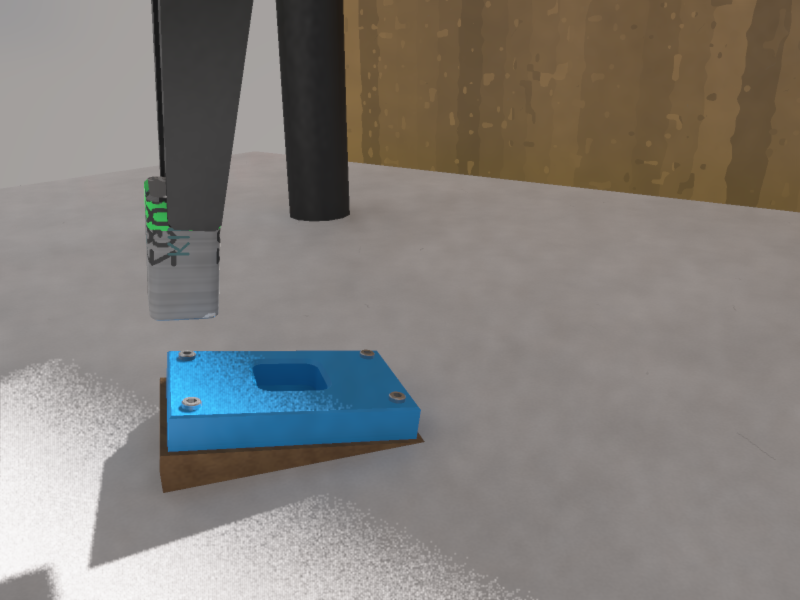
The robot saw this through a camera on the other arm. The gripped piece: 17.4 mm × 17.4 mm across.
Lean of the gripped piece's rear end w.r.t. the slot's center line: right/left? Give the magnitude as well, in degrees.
1.4 deg left
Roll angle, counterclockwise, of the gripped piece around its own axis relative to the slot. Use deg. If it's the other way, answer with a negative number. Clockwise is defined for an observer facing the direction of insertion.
+3.1
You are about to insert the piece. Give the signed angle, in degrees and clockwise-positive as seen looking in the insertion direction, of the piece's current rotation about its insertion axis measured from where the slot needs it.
-3.1°
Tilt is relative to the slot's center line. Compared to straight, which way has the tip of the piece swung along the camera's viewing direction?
Away from the camera
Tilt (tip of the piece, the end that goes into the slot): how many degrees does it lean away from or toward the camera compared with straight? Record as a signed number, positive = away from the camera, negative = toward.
9.1°
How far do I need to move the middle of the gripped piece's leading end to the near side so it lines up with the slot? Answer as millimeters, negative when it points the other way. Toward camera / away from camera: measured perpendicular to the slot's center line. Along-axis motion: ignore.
-4
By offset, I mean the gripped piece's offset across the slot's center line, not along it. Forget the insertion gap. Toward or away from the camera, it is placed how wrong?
Too much toward the camera
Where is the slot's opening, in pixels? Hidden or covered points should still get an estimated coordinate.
[289, 373]
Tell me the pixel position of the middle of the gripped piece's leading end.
[182, 305]
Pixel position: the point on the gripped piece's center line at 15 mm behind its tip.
[182, 255]
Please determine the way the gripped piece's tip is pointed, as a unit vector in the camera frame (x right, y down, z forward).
[-0.14, 0.89, 0.44]
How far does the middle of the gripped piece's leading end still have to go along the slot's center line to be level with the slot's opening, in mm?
21 mm
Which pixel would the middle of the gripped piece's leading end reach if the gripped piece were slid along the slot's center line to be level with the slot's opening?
[180, 376]
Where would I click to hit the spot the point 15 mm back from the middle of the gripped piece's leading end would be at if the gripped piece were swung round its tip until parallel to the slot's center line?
[185, 252]
